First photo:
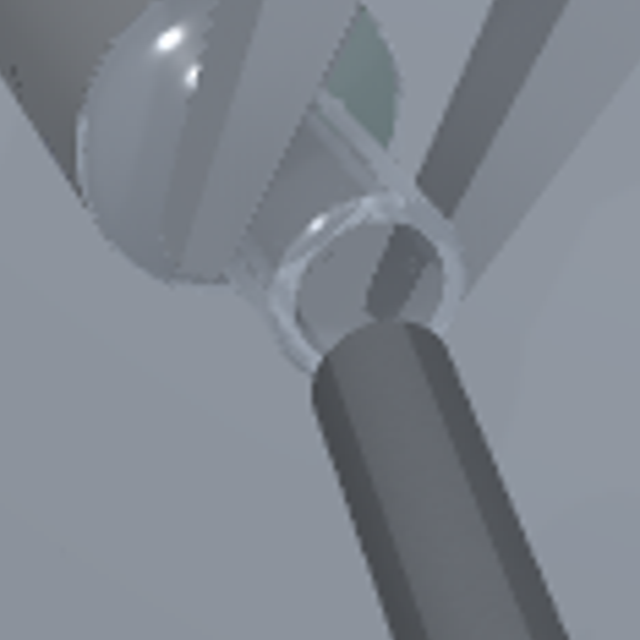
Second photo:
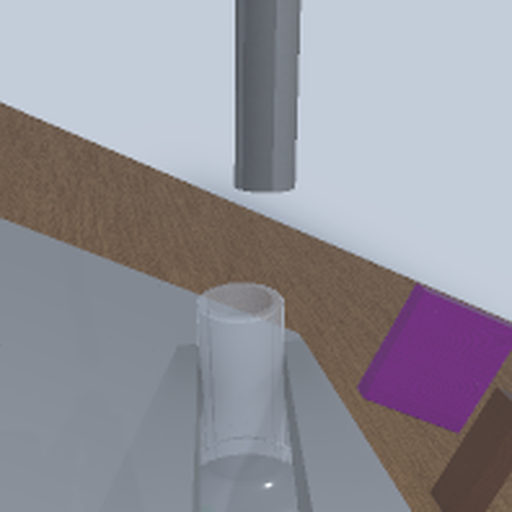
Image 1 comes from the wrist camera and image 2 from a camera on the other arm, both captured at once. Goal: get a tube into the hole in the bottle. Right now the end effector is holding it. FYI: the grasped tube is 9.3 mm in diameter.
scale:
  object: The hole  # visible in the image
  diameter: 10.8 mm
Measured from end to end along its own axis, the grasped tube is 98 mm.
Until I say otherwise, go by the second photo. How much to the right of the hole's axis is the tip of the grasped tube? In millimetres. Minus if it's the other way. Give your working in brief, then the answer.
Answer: Tip at (264, 186), hole at (239, 300)
Gap along the axis ≈ 18.8 mm
Pushed straight in, it lands at (266, 296)
Its miss has a component of 26.7 px right
Scale that way ≈ 6.15 px/mm
Offset = 26.7 / 6.15 = 4.3 mm
=> +4.3
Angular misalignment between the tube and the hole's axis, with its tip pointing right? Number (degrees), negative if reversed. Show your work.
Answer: Tip at (264, 186)
20 mm back along its center line: (267, 50)
If it were straight, that would be at (262, 53)
The difference has a component of 5.0 px right
At about 6.93 px/mm, that's 5.0 / 6.93 = 0.7 mm
Its rear end leans asin(0.7 / 20) = 2° that way, so its tip points left
=> -2
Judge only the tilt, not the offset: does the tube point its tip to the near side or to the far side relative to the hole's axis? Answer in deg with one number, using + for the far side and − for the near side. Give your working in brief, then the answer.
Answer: Tip at (264, 186)
20 mm back along its center line: (267, 50)
If it were straight, that would be at (262, 53)
The difference has a component of 3.6 px to the far side
At about 1.31 px/mm, that's 3.6 / 1.31 = 2.7 mm
Its rear end leans asin(2.7 / 20) = 8° that way, so its tip points to the near side
=> -8
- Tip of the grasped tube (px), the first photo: (381, 383)
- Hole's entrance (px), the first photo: (369, 293)
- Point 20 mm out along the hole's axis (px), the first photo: (451, 394)
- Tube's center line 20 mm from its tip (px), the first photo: (438, 532)
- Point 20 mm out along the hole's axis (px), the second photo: (236, 182)
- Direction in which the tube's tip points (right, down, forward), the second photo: [-0.01, 0.95, 0.33]
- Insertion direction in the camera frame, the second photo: [0.03, 0.89, 0.45]
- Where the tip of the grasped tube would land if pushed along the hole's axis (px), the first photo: (309, 289)
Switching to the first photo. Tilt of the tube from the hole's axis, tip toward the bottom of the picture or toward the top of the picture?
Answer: Up
